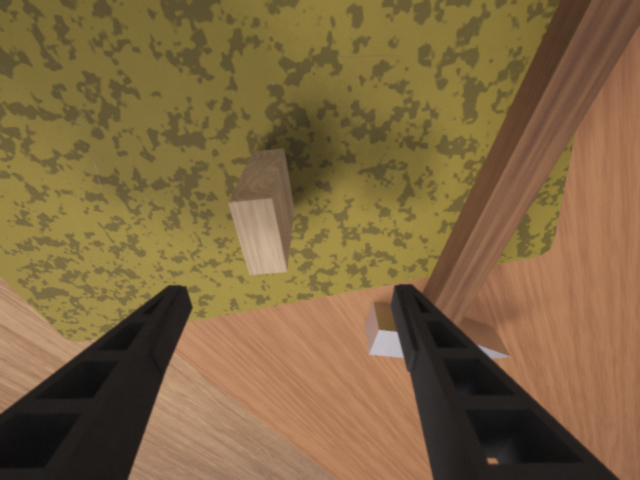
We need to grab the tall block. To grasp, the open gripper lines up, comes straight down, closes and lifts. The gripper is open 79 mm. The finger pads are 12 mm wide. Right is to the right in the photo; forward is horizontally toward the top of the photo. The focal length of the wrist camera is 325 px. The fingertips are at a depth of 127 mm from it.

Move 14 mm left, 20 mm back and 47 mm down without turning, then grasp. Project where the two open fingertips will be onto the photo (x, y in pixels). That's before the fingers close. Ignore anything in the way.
(200, 261) and (346, 261)

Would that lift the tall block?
No
